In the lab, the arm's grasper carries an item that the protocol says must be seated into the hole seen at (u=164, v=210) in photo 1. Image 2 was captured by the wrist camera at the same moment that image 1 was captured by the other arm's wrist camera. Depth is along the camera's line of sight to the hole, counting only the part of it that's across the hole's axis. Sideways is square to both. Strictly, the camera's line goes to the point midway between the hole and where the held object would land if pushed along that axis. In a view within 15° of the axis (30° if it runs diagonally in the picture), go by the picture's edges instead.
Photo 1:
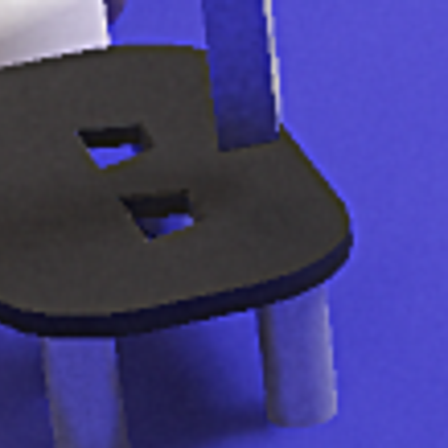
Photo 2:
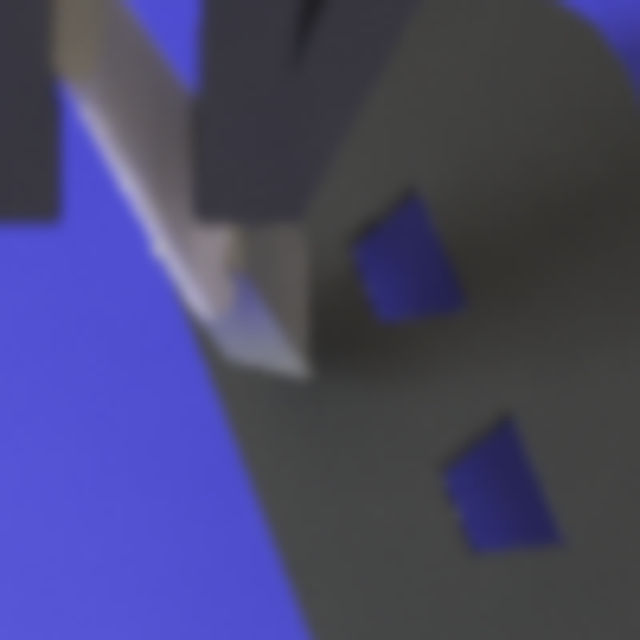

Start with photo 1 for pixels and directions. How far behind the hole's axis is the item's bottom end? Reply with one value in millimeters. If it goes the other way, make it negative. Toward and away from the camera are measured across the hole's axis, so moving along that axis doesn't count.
2.8

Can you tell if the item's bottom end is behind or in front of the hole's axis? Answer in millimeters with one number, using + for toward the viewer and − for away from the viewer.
-2.8

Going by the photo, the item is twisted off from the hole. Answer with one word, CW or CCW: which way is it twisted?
CW

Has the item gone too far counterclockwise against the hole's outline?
No

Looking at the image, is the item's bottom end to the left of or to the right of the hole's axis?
right

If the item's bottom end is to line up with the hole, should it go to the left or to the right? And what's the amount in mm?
6.6 mm left
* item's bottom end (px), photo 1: (251, 130)
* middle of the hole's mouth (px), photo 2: (401, 261)
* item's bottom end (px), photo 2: (268, 313)
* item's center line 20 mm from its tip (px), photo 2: (174, 166)
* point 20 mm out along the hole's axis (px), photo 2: (329, 110)
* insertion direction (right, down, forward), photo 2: [0.26, 0.21, 0.94]
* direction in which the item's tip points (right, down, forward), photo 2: [0.26, 0.21, 0.94]
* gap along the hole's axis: 3.9 mm
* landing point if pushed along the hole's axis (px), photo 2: (284, 337)
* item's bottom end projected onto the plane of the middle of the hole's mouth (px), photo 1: (257, 183)

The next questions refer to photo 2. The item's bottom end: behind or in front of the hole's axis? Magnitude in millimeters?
0.5 mm in front
